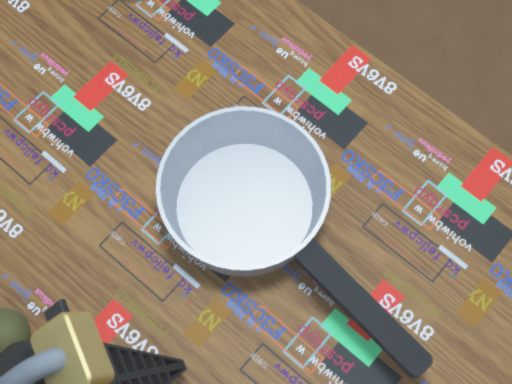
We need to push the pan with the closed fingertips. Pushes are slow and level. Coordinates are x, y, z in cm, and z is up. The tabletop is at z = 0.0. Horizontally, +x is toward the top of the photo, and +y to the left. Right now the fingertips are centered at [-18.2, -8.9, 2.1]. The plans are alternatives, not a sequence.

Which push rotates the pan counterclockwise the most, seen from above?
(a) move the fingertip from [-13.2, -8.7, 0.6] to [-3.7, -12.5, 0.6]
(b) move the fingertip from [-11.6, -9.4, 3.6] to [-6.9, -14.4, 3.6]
(b)

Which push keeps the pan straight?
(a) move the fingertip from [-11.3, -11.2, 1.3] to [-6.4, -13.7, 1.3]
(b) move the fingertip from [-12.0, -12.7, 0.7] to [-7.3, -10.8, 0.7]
(a)

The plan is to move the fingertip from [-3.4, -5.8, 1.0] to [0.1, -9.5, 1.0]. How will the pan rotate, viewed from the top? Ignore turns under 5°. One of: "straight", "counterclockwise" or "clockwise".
clockwise

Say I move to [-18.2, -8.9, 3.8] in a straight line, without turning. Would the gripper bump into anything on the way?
No.
